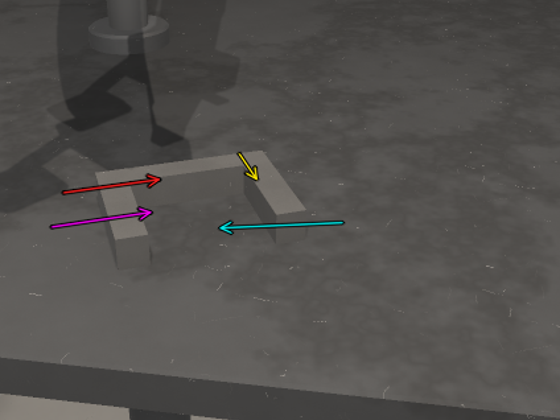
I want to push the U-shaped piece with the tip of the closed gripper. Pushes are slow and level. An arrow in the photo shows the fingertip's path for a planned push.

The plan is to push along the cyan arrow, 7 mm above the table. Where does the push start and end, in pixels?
From [342, 222] to [220, 228]

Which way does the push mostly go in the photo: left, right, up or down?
left

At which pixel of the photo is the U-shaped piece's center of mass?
[192, 197]

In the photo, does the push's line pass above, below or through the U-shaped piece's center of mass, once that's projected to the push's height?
Below it

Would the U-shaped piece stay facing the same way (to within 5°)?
No.
